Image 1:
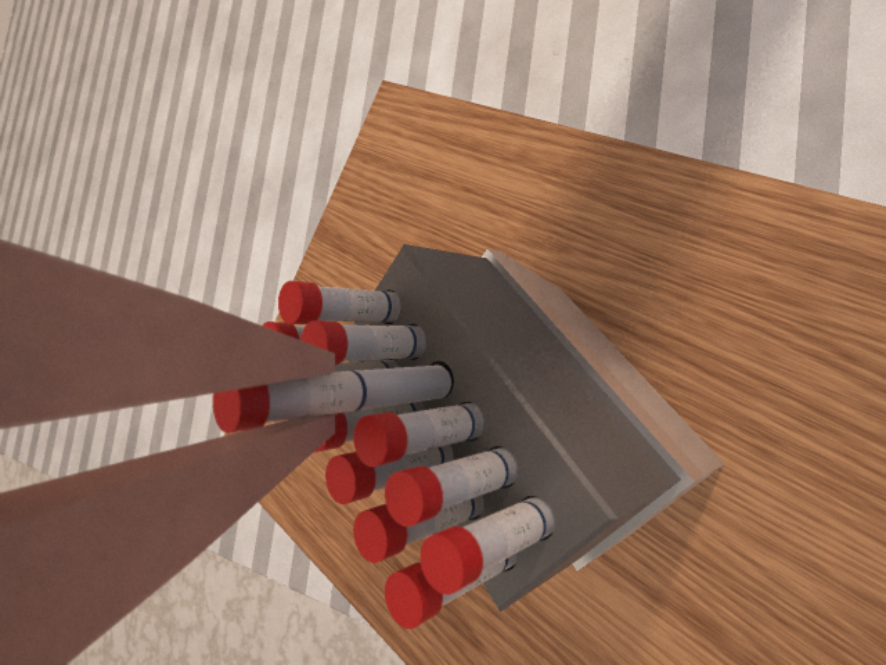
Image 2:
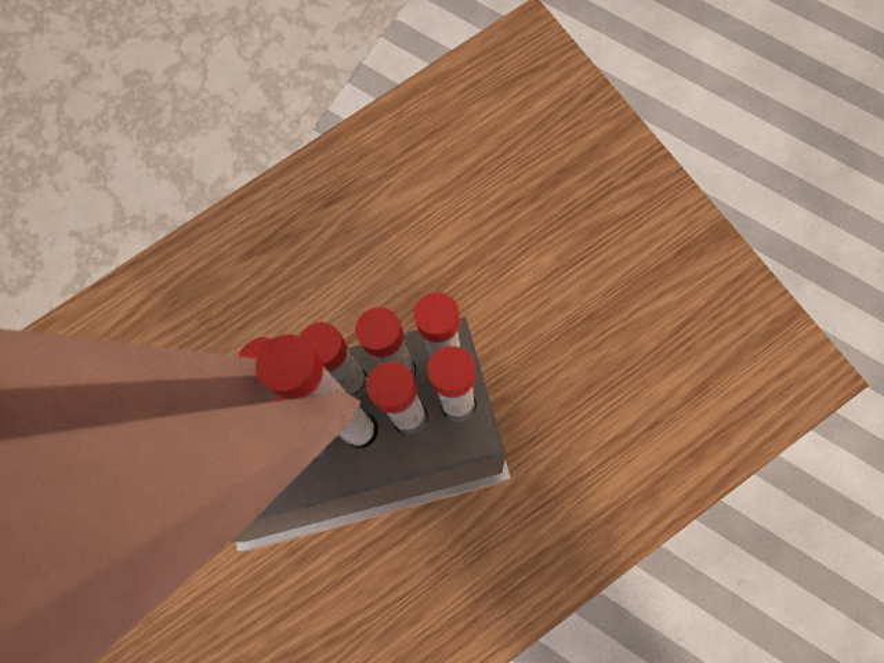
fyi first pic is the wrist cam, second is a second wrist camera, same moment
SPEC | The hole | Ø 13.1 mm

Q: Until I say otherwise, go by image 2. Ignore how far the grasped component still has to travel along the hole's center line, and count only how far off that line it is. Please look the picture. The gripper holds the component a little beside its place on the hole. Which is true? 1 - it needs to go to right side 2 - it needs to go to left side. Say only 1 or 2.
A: 1
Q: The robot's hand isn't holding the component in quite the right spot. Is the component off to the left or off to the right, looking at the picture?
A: It's off to the left.
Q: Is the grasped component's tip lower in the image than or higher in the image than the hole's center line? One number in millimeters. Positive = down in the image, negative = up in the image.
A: 0.0
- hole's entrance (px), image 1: [439, 379]
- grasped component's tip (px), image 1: [439, 381]
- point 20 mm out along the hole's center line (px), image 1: [397, 383]
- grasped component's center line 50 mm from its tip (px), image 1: [318, 394]
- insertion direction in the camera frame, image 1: [0.66, 0.00, 0.75]
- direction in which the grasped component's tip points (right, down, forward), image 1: [0.66, 0.00, 0.75]
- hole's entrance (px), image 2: [360, 430]
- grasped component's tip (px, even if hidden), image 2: [358, 430]
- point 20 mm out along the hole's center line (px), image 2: [347, 417]
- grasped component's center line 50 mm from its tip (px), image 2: [318, 392]
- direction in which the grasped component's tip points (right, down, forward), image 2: [0.08, 0.38, 0.92]
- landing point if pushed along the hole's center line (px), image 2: [358, 430]
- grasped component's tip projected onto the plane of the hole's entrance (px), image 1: [440, 381]
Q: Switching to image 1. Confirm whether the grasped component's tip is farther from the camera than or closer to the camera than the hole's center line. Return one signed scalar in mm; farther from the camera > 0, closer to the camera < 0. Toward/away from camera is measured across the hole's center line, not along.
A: -0.3
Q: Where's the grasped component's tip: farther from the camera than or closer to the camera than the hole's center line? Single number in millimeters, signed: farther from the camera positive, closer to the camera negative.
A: -0.3
